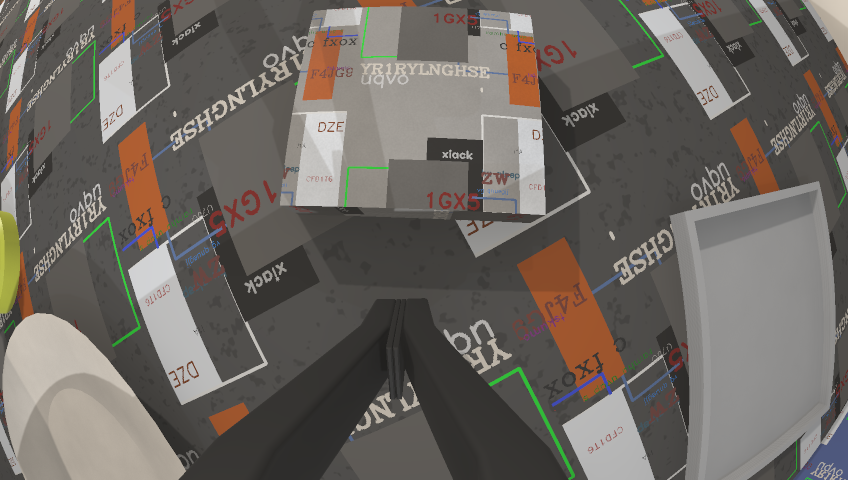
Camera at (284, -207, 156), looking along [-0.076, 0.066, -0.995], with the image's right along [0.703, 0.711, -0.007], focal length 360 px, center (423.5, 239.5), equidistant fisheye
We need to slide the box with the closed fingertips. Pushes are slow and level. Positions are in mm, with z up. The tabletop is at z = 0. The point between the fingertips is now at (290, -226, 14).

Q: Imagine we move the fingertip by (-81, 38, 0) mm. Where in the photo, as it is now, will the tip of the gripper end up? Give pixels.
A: (335, 120)

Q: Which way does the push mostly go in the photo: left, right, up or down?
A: up

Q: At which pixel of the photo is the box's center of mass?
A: (416, 104)

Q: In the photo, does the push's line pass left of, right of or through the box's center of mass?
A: Left of it

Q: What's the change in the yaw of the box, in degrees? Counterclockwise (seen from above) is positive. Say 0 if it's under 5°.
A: -29
